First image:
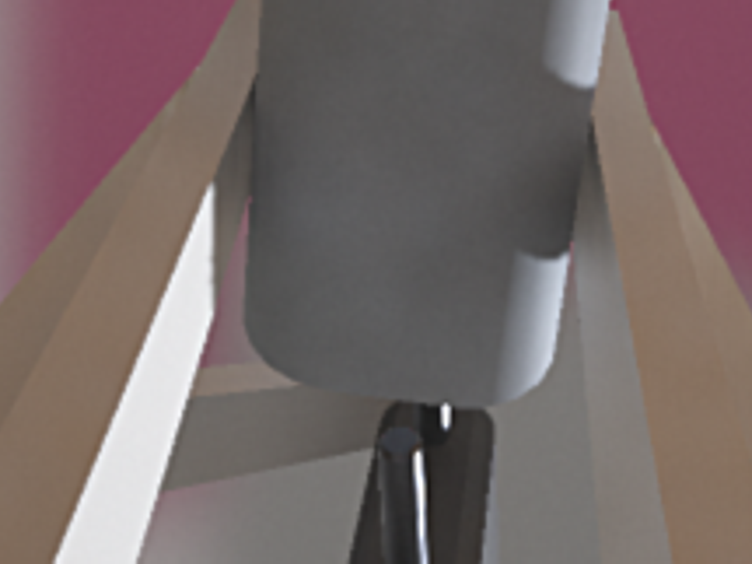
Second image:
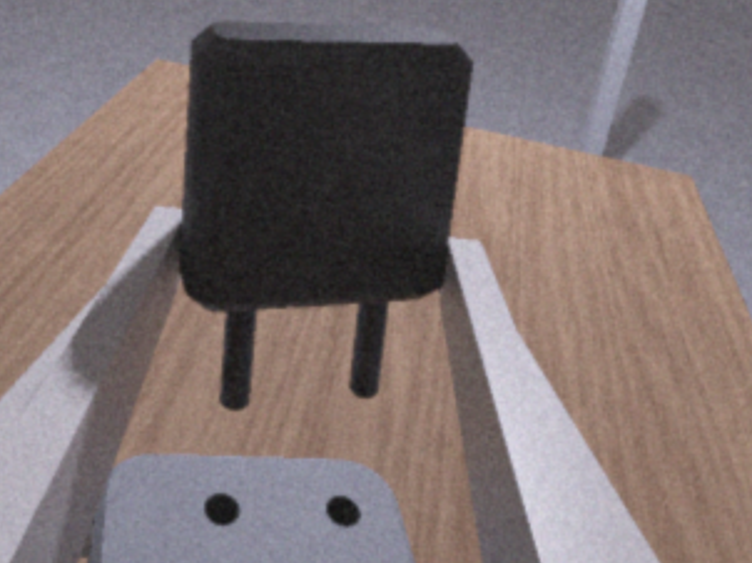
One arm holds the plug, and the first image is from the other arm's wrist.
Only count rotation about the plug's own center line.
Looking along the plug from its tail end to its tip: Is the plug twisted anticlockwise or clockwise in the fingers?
Anticlockwise
